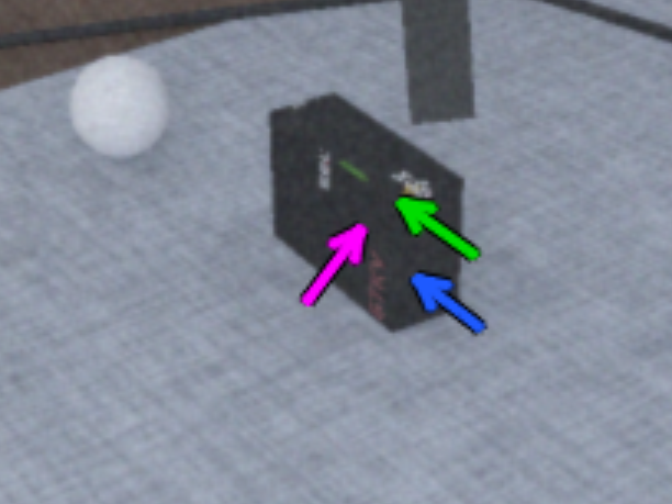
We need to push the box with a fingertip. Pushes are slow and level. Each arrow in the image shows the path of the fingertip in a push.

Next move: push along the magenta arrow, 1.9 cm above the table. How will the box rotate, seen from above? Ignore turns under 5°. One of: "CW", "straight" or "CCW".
CCW
